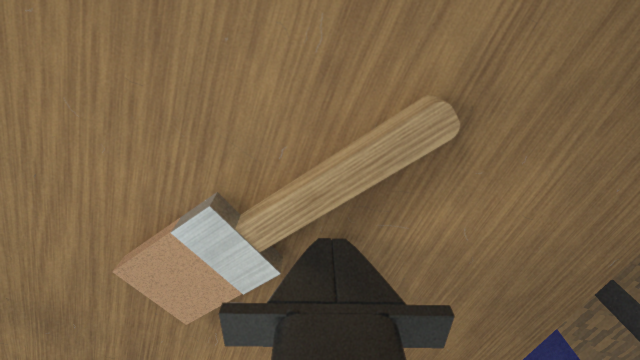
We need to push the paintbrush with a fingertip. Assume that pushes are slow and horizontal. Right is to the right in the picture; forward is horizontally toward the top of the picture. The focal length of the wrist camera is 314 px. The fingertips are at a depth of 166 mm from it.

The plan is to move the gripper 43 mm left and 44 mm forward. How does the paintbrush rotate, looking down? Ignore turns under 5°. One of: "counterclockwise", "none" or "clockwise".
counterclockwise
